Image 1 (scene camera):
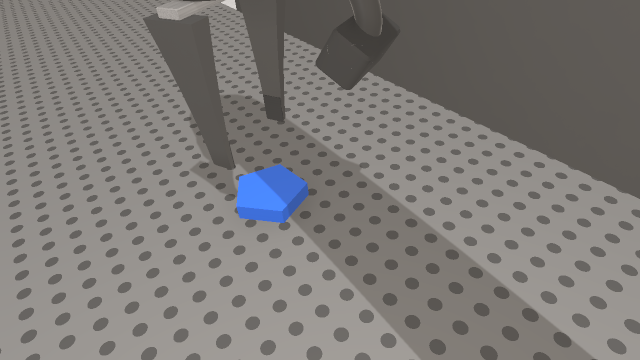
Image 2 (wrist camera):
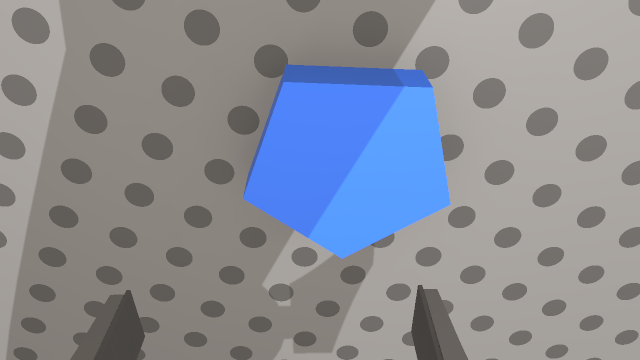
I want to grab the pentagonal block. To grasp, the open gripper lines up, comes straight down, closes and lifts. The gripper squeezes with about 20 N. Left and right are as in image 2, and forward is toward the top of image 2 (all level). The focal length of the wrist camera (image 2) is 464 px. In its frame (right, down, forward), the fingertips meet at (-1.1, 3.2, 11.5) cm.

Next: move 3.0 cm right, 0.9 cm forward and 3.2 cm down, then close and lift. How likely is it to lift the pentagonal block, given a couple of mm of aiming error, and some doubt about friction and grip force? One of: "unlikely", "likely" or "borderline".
unlikely

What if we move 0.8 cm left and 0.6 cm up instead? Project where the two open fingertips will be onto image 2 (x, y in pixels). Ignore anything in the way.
(98, 333) and (387, 328)

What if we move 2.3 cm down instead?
(163, 251) and (399, 247)

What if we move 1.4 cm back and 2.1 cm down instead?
(170, 290) and (395, 286)

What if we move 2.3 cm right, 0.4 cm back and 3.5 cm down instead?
(250, 236) and (466, 233)

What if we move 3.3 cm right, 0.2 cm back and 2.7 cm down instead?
(280, 246) and (506, 242)
